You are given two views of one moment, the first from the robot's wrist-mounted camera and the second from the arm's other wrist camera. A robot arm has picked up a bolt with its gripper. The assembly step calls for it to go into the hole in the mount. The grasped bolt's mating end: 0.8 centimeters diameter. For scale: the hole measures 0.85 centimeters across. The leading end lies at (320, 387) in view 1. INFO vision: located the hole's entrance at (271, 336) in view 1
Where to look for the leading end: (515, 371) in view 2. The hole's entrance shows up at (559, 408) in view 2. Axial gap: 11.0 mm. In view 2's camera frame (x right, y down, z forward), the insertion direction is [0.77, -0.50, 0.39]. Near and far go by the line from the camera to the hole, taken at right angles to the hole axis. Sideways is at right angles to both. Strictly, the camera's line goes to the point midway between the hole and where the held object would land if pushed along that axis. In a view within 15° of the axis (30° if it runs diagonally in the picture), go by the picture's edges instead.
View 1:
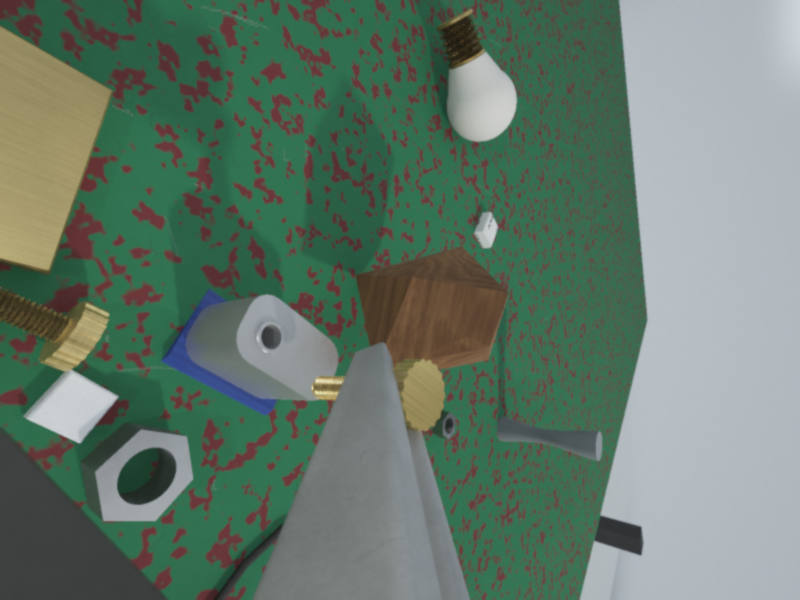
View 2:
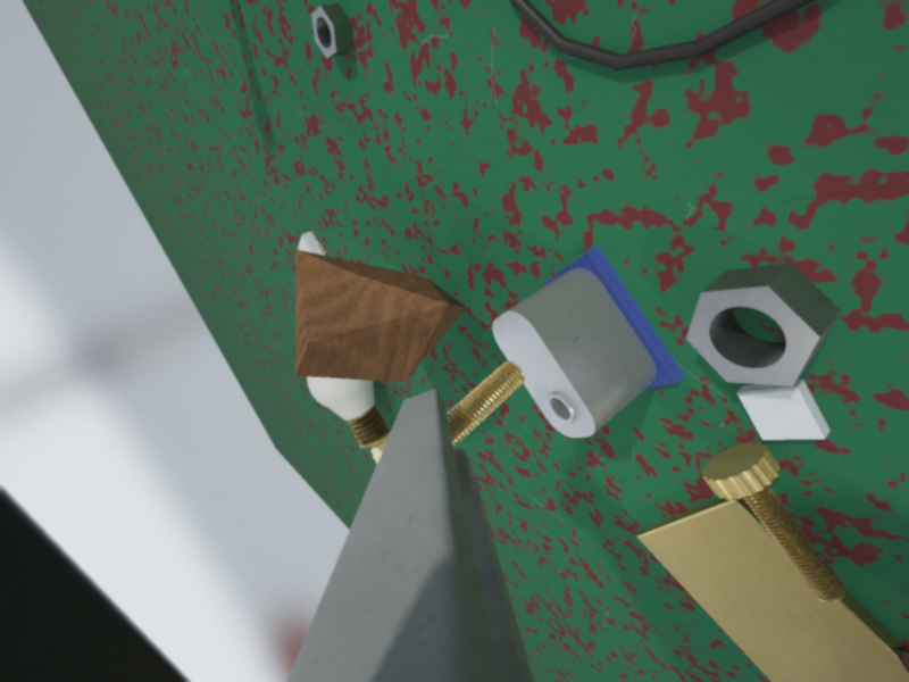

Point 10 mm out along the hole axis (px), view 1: (291, 335)
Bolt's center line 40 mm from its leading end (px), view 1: (410, 393)
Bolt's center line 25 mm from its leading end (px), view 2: (454, 426)
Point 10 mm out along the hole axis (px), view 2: (537, 426)
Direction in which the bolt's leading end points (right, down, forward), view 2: [0.70, -0.55, 0.46]
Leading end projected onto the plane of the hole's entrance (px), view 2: (541, 352)
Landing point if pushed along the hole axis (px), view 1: (298, 386)
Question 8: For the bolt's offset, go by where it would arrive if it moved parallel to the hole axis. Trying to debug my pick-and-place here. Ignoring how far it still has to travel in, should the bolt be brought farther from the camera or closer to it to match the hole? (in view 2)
Farther
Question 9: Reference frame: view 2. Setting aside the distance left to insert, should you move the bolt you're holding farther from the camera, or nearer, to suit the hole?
Farther
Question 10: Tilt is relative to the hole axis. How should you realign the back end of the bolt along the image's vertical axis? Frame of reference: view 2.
Tilt it up
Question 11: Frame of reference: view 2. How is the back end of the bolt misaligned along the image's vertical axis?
Tilted down
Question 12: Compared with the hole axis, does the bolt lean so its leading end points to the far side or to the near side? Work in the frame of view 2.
Far side
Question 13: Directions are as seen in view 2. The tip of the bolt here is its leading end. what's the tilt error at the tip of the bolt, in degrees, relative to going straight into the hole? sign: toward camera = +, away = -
-3°
